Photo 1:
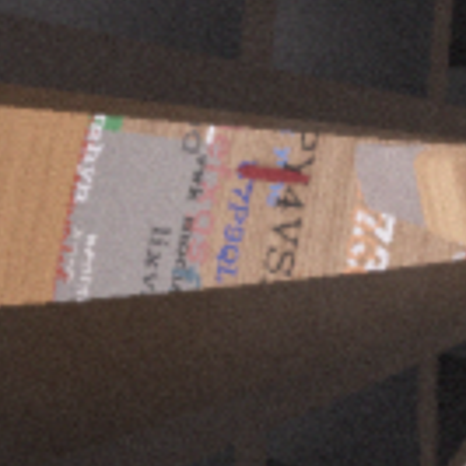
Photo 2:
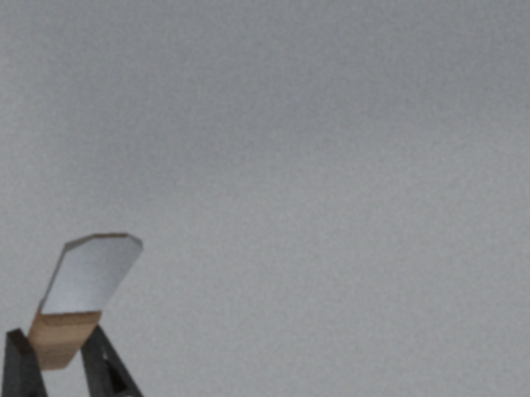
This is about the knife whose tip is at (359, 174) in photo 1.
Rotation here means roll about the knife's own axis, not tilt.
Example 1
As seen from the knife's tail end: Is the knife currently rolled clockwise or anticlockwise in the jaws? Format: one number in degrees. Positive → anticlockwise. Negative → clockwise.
15
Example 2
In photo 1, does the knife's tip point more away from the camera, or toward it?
Away
